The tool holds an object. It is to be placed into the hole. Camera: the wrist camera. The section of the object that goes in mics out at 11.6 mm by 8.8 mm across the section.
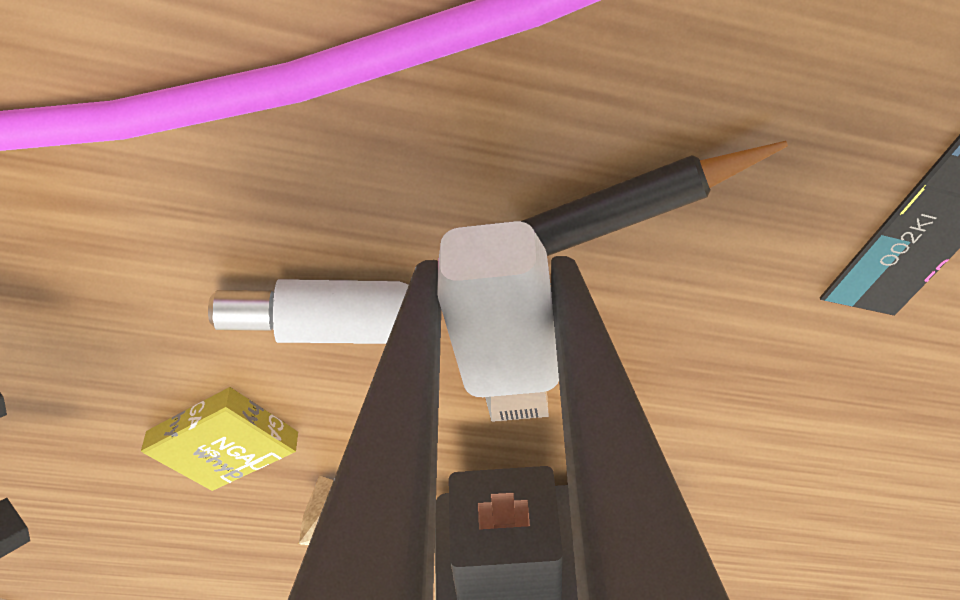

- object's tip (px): (519, 405)
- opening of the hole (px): (503, 514)
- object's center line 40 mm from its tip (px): (495, 286)
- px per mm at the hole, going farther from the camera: 3.7
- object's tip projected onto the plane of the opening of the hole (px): (523, 512)
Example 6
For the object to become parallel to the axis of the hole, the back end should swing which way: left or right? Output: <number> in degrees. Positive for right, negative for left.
4.8
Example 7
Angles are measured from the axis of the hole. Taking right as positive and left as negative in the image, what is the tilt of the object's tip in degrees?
4.8°
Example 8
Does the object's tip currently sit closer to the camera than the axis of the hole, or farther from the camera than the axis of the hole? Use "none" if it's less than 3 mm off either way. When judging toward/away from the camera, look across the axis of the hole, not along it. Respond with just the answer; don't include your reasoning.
none
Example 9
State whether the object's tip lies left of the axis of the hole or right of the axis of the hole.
right
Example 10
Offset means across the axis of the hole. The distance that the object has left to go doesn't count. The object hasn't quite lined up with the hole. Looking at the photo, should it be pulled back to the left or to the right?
It should be pulled back to the left.
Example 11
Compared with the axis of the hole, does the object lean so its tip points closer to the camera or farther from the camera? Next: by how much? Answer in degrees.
farther, 6.2°
